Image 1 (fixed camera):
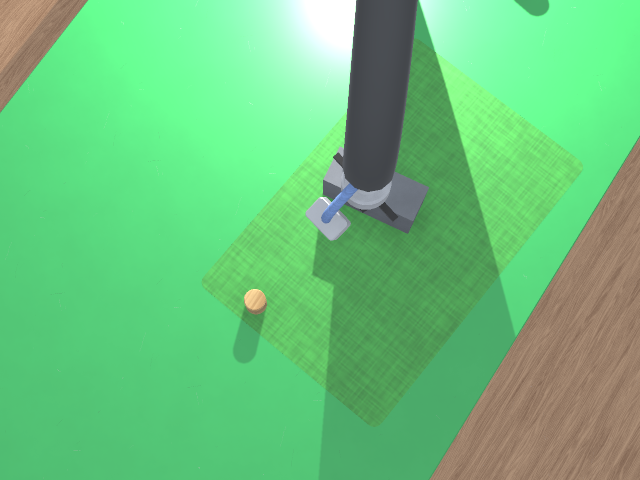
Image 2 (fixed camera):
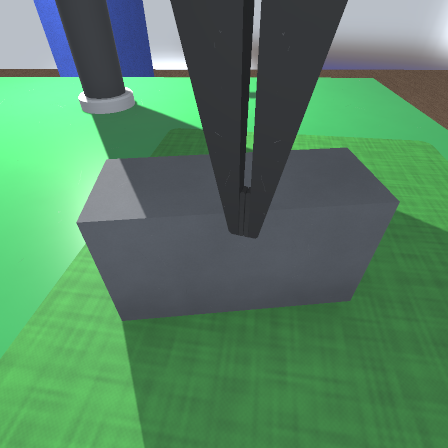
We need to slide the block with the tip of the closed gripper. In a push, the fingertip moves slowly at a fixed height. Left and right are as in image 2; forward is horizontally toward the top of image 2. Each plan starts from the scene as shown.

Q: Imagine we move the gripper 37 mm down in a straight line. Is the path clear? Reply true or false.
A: true

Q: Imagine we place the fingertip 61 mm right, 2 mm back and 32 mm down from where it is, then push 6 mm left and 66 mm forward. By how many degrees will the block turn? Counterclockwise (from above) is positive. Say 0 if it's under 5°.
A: 28

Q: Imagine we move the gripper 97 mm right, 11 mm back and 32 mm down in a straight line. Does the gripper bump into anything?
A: No.

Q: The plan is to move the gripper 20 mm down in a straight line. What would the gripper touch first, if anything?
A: Nothing

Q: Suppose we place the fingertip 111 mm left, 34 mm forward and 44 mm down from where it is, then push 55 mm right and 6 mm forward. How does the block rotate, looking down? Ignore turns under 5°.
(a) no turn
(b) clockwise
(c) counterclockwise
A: a

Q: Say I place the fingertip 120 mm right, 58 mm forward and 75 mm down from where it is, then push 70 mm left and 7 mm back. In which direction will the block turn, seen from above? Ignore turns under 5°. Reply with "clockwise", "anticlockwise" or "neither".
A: neither

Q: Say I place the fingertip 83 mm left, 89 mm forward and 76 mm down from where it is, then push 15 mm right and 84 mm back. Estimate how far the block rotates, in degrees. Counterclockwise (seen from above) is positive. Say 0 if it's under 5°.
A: 42

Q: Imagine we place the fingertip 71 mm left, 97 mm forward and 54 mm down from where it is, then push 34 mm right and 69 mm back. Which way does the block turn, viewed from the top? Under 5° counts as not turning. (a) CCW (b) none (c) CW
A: a

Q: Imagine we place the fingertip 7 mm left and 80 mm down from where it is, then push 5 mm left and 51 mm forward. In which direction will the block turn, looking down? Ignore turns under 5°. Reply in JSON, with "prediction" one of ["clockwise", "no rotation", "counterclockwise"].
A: {"prediction": "clockwise"}

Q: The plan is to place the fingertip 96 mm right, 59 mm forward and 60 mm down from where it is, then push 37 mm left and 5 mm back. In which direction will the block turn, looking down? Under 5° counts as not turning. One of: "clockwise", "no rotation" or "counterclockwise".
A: no rotation

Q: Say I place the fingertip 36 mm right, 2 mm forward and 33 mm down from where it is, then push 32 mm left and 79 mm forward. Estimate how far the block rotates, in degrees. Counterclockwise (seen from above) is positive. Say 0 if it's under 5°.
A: 36

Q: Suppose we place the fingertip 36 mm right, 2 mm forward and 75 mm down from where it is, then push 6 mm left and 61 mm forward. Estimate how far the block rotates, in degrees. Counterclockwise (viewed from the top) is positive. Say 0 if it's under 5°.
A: 34

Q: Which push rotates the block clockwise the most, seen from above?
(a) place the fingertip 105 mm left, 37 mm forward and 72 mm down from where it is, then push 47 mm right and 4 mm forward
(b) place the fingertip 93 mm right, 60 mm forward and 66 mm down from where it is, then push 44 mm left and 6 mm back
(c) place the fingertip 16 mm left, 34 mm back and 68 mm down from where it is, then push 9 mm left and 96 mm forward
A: (c)

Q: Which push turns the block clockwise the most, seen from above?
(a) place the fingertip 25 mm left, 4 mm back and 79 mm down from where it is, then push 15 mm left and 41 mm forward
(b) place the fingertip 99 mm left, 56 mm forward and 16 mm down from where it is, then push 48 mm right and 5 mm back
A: (a)
